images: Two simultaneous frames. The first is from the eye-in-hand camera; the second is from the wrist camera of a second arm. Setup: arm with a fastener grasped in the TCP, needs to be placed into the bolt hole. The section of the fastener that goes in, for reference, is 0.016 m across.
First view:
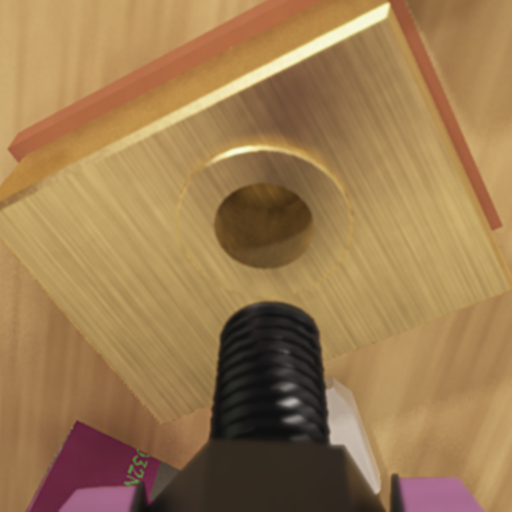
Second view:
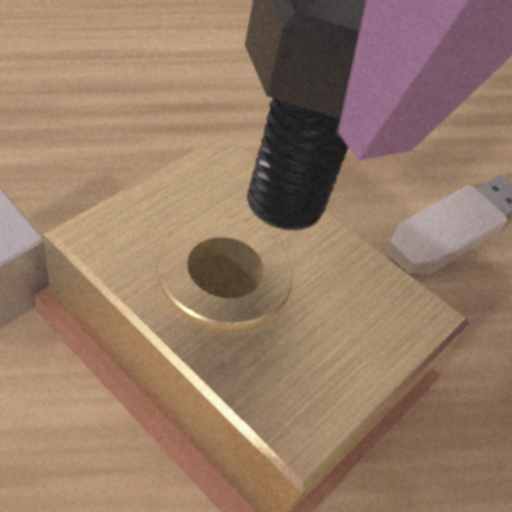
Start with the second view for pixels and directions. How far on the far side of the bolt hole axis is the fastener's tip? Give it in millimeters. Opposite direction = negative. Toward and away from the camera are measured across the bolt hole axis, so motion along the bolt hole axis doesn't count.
6.7

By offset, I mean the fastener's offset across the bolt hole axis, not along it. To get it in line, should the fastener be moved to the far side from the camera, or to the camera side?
To the camera side, 6.7 mm.

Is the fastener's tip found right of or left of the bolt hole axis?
right

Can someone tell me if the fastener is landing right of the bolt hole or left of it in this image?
It's landing right of it.

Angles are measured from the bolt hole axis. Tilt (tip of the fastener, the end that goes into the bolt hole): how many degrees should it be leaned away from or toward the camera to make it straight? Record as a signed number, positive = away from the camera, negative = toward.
2.4°

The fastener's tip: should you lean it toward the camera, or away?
away

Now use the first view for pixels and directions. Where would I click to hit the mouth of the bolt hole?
(264, 227)

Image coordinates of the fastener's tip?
(270, 338)

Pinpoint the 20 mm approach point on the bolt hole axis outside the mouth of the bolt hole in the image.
(256, 302)

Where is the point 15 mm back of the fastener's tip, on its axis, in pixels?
(269, 414)

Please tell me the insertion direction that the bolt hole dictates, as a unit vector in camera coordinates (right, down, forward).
[0.01, -0.47, 0.88]

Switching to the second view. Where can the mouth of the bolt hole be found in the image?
(225, 266)

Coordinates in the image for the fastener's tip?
(284, 204)

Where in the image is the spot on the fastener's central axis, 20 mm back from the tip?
(311, 120)

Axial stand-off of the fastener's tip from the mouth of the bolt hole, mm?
15.5 mm

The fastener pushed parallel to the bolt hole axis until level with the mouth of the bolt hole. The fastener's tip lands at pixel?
(268, 254)

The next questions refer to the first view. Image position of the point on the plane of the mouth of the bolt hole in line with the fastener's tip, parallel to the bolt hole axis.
(274, 278)

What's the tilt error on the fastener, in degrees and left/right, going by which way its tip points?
2.2° left

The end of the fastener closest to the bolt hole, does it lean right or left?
It leans left.
